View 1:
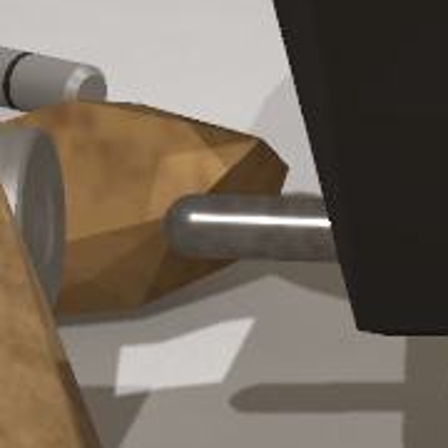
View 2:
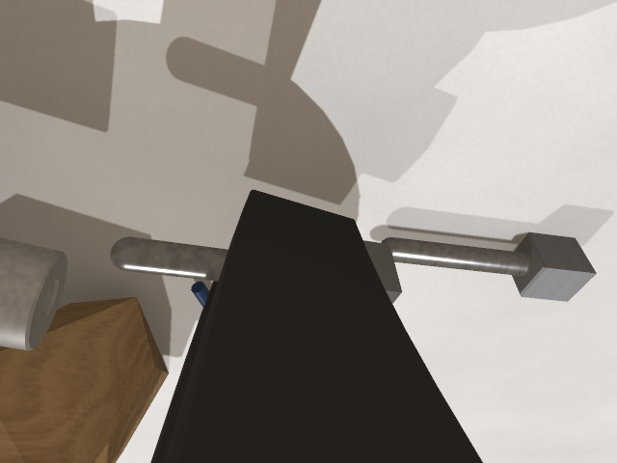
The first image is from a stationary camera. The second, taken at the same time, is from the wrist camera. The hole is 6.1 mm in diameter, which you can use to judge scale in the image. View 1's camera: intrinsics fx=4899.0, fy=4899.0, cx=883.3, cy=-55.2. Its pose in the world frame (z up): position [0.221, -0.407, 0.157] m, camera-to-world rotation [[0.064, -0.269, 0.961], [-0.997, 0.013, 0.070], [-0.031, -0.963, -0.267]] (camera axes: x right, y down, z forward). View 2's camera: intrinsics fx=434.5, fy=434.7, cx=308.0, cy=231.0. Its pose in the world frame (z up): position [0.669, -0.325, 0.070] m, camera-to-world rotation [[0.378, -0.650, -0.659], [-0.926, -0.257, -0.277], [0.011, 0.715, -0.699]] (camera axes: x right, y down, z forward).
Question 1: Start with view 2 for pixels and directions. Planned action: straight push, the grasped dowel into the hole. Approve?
Not yet. Swing the grasped dowel's back end 7 degrees toward the bottom of the picture, pivoting on its tip. Shift the grasped dowel 9.4 mm toward the bottom of the picture and 7.0 mm further from the camera. Then guide it straight in.
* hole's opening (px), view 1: (43, 224)
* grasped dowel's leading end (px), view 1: (163, 224)
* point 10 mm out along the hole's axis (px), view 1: (163, 223)
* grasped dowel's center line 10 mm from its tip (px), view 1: (281, 228)
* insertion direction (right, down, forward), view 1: [-1.00, 0.01, 0.07]
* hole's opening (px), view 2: (49, 300)
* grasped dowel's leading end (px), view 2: (110, 251)
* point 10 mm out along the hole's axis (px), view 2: (114, 313)
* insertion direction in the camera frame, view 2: [-0.93, -0.26, -0.28]
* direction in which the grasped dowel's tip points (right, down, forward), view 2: [-0.95, -0.14, -0.27]
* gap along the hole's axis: 7.5 mm
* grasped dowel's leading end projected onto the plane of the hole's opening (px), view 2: (58, 239)
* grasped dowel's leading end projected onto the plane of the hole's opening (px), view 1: (77, 224)
